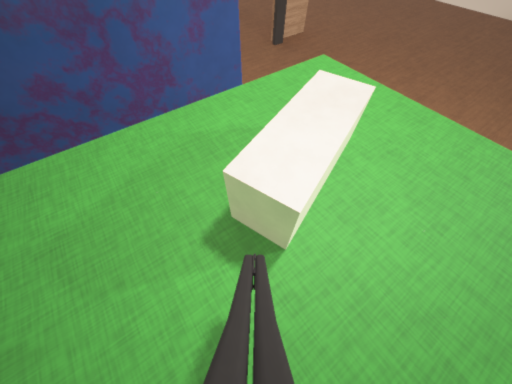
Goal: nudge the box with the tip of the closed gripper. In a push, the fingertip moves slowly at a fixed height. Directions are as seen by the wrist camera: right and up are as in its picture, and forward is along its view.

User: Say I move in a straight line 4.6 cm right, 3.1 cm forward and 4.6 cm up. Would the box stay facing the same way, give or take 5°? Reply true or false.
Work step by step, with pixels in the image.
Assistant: The push goes from (254, 260) to (319, 181).
In the image, it goes mostly up.
The center of mass is at (304, 150). Projected to the push's height, it's at (311, 126).
The push's line passes right of the center of mass.
Pushing up, right of the center of mass, turns it counterclockwise.
Answer: false
